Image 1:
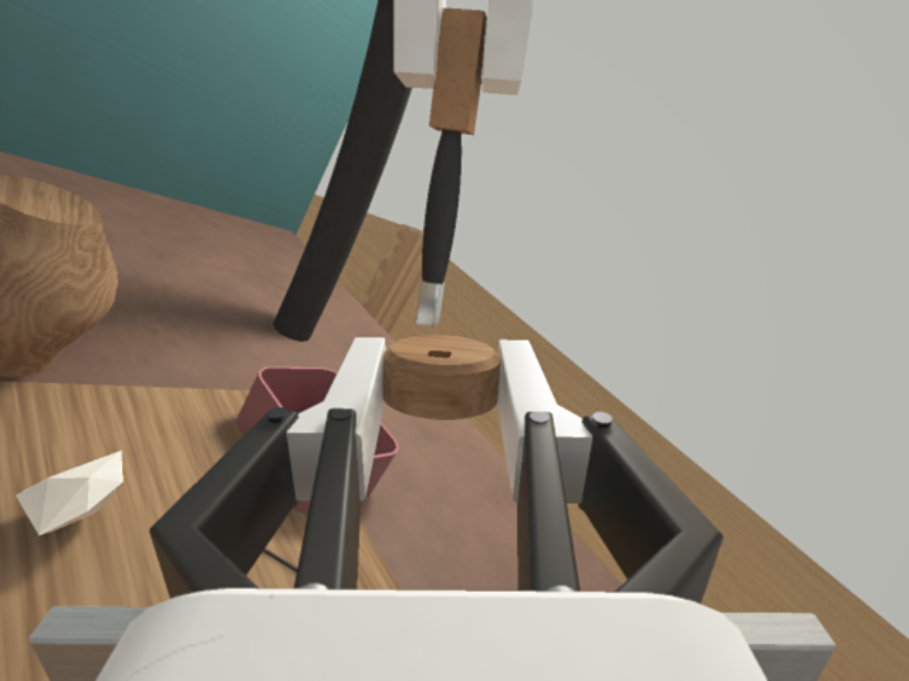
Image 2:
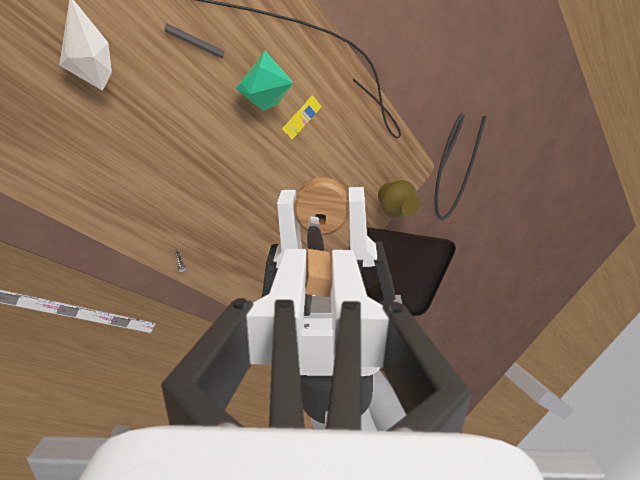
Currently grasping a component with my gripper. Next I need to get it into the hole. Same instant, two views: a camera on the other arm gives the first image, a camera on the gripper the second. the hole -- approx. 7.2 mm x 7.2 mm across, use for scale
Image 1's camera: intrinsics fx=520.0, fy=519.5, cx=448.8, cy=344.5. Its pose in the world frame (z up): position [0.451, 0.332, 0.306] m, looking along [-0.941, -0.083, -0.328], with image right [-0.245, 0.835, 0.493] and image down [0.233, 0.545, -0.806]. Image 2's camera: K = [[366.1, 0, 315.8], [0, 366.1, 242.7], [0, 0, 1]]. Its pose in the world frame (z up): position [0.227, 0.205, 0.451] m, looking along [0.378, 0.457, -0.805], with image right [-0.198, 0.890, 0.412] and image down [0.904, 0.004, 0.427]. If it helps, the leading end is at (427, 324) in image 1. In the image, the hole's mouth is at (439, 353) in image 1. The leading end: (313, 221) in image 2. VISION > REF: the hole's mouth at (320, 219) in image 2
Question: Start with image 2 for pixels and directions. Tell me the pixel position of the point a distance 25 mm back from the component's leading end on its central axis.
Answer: (314, 235)

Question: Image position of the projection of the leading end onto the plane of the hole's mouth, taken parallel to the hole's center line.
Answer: (314, 216)

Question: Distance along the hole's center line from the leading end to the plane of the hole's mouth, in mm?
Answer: 8.5 mm

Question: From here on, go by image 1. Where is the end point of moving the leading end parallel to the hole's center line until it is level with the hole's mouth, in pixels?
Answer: (426, 351)

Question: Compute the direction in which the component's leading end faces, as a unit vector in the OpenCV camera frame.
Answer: [-0.14, 0.95, 0.28]

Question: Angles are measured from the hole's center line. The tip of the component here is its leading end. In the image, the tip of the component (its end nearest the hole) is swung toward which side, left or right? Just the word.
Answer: left

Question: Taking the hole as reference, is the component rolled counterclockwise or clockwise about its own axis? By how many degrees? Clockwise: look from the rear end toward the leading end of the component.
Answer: 6 degrees clockwise

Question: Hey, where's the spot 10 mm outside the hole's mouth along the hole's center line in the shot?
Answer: (440, 321)

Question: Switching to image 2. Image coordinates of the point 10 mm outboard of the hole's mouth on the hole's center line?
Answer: (319, 224)

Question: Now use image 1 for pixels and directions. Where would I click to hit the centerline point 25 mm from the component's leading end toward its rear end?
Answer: (437, 241)

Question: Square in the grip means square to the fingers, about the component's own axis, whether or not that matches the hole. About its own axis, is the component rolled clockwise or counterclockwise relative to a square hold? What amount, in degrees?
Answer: 9 degrees clockwise
